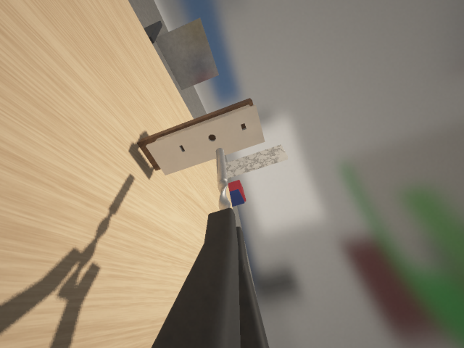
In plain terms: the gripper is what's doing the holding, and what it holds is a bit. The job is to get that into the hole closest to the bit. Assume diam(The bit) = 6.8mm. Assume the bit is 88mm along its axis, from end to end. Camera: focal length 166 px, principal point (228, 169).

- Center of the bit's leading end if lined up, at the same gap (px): (211, 147)
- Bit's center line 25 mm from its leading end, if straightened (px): (220, 165)
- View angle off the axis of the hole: 20°
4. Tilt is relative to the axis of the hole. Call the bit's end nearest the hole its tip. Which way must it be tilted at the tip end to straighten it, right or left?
right
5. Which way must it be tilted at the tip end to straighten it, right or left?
right
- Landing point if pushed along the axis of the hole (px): (219, 141)
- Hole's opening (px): (212, 138)
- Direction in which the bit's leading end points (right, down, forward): [-0.09, -0.60, 0.79]
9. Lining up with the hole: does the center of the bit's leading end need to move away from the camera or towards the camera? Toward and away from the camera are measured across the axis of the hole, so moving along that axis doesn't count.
Towards
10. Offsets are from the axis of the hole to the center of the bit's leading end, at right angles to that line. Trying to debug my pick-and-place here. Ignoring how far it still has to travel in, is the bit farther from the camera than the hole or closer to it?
Farther
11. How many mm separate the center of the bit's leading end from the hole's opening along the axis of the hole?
Unclear at this size: about 17 to 34 mm. A closer look would help.
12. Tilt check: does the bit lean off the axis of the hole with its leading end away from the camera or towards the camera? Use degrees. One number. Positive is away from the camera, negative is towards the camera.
-6
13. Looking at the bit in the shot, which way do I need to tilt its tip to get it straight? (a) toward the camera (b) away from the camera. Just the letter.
b
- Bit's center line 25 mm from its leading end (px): (221, 169)
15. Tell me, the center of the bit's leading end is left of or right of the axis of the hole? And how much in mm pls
7.2 mm right
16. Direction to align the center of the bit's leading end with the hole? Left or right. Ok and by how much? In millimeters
7.2 mm left
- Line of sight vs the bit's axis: 31°
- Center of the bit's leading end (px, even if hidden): (219, 151)
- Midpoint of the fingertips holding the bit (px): (226, 224)
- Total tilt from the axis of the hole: 7°
